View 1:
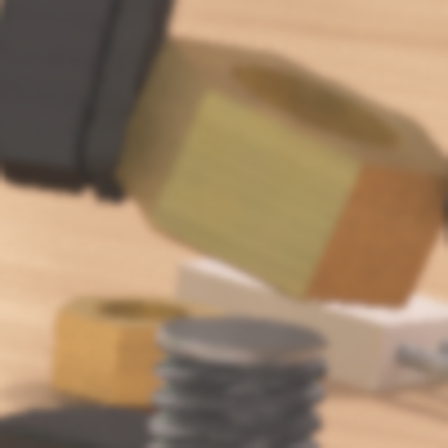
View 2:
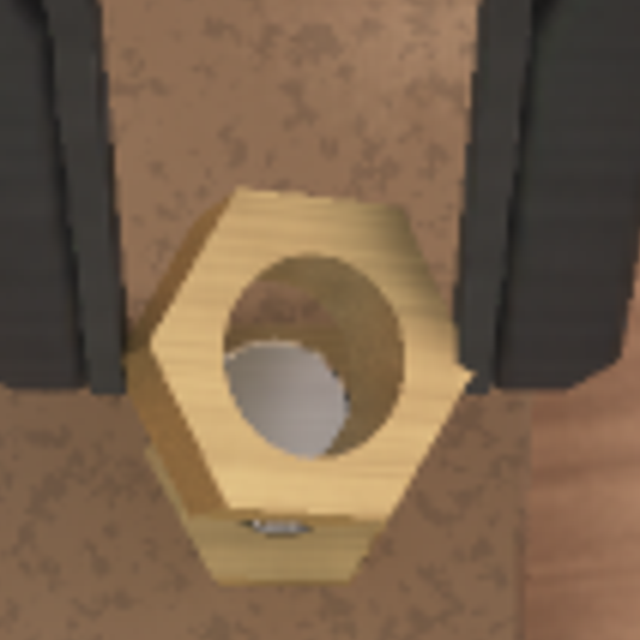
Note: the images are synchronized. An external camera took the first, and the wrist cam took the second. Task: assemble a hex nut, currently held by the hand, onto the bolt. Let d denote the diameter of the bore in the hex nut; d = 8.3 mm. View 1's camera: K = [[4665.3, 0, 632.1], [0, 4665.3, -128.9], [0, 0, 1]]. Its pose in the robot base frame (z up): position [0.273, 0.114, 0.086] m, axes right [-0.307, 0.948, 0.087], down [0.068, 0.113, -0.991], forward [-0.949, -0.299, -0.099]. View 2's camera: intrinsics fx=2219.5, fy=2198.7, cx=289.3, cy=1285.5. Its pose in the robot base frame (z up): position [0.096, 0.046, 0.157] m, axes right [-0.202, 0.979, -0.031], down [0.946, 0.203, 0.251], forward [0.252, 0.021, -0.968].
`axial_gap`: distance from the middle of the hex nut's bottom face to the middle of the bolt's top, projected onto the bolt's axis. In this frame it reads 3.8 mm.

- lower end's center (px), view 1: (255, 242)
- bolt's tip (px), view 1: (243, 332)
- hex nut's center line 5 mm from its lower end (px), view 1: (300, 142)
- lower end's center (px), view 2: (268, 377)
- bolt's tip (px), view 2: (273, 423)
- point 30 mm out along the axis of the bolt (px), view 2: (239, 314)
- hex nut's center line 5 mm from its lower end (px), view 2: (302, 363)
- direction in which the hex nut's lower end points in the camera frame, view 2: [-0.31, -0.25, 0.92]
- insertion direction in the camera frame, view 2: [0.03, -0.25, 0.97]
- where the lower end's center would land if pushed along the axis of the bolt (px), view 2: (271, 389)
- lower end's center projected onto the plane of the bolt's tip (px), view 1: (249, 325)
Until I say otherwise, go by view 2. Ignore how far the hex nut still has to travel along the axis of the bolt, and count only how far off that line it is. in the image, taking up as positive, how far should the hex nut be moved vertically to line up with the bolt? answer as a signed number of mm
-1.6 mm
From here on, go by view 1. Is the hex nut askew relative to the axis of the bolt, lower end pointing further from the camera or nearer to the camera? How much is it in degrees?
5 degrees further
